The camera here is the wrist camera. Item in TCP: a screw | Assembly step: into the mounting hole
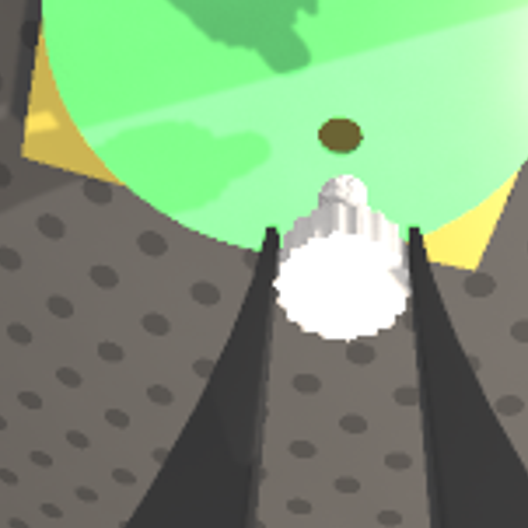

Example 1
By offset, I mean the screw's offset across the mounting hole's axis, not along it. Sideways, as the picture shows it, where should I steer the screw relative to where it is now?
Further left
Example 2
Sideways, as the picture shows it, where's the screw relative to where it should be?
Too far right
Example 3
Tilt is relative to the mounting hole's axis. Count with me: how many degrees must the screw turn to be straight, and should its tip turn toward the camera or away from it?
4 degrees, toward the camera.
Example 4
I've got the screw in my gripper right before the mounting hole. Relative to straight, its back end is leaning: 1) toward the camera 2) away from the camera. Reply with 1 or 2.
1
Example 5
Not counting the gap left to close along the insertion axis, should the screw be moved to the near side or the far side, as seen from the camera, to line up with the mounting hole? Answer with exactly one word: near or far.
far
